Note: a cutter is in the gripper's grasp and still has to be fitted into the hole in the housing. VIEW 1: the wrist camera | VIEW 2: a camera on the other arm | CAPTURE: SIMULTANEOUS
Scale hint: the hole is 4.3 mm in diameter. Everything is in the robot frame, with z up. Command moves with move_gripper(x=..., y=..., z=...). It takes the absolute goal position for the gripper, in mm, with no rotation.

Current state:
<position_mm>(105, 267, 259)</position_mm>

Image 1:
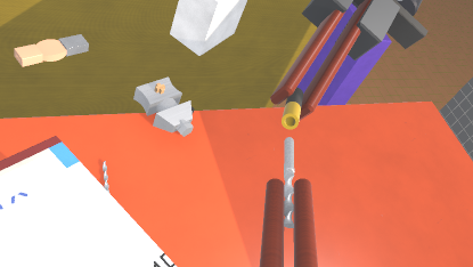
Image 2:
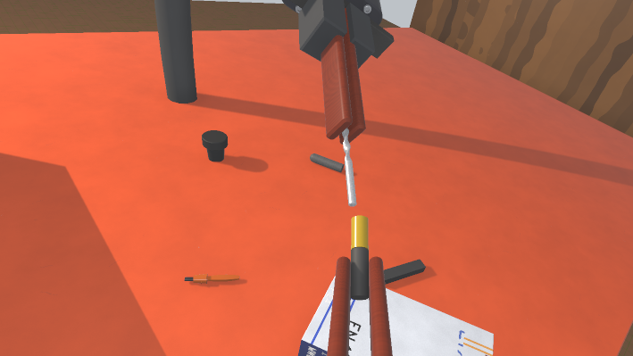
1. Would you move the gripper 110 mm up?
move_gripper(x=105, y=267, z=369)
